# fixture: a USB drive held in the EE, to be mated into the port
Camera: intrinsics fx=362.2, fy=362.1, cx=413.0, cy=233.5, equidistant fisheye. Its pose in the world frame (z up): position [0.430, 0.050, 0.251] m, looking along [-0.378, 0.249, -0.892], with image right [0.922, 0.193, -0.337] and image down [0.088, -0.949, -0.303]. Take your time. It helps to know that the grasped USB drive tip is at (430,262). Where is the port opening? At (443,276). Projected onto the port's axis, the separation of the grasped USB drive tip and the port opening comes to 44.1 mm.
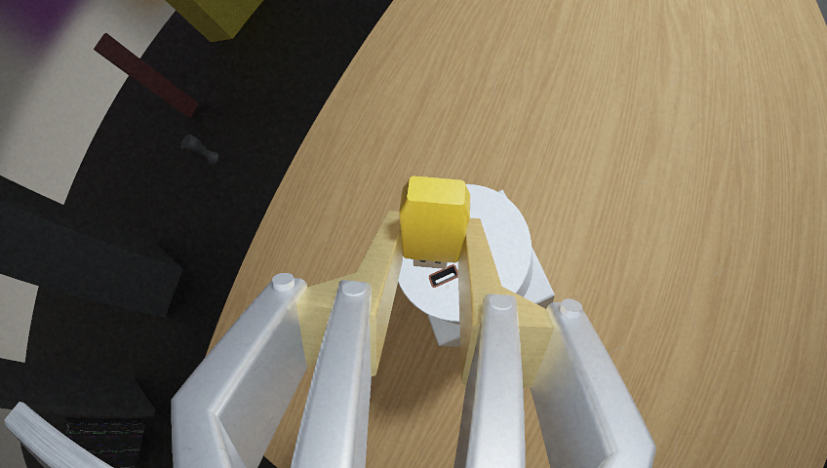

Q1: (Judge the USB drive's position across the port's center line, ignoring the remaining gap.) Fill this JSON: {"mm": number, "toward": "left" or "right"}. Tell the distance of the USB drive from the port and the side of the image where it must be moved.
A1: {"mm": 7, "toward": "left"}

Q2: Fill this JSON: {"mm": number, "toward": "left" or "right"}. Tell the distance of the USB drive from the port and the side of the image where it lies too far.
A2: {"mm": 7, "toward": "right"}

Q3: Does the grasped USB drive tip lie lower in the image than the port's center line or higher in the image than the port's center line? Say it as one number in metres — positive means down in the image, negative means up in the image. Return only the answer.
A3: +0.004

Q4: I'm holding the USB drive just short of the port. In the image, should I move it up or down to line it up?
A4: up

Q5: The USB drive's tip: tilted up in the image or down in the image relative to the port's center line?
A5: Down

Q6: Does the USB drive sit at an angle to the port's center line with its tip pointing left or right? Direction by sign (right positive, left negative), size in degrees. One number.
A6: -19.1

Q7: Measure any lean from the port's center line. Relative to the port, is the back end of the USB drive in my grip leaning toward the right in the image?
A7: Yes

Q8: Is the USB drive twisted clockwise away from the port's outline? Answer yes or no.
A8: Yes

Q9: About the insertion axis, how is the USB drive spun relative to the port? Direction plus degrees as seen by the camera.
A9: CW 24.4°

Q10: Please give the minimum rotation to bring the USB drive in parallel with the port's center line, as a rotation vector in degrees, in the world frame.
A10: [13, -17, 0]

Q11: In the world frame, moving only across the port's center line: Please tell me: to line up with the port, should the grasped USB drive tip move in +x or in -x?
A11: -x
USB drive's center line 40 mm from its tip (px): (435,202)
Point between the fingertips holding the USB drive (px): (432,240)
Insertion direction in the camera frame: [0.34, 0.30, 0.89]
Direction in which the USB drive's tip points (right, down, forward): [0.01, 0.46, 0.89]
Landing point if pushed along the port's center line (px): (457,283)
